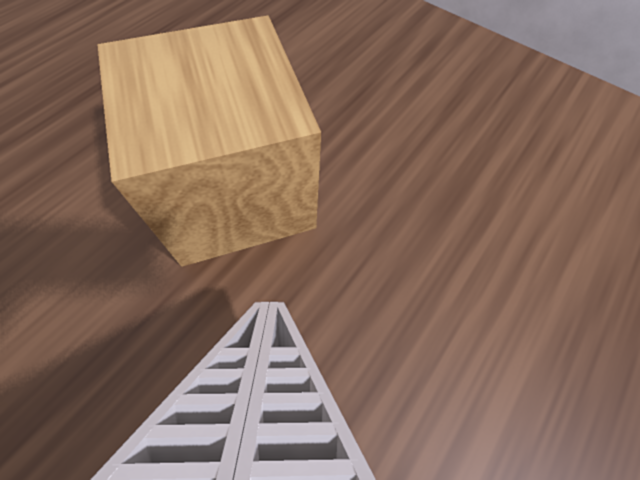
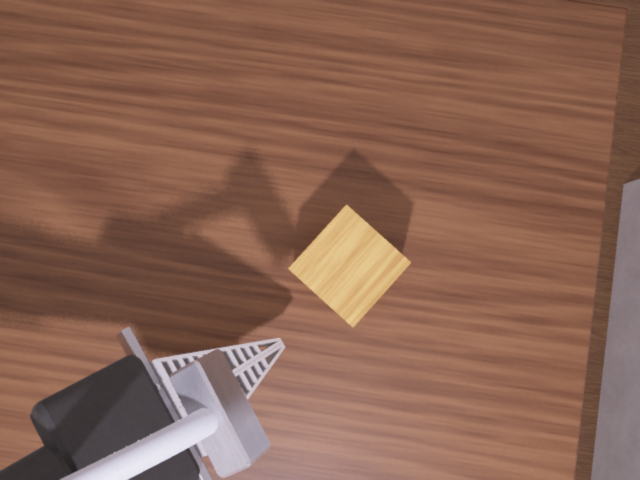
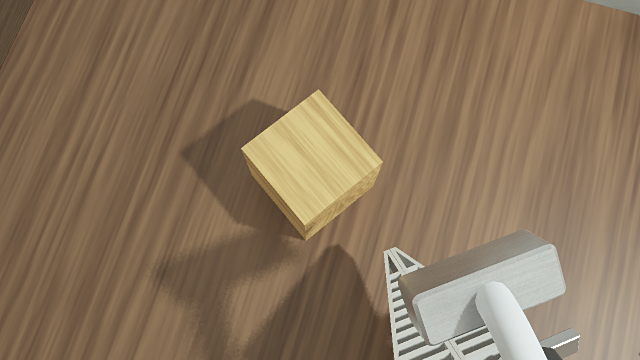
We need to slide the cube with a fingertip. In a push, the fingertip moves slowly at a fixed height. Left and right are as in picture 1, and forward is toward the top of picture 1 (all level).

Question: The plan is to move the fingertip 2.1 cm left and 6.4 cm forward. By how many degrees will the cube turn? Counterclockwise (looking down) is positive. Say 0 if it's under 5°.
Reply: 0

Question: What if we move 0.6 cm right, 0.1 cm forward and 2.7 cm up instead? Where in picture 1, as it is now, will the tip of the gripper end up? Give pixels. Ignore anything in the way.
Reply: [285, 284]

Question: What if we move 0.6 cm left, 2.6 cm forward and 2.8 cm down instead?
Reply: [266, 272]

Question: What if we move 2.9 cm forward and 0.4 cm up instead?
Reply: [275, 223]

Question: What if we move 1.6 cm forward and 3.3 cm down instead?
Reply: [281, 302]
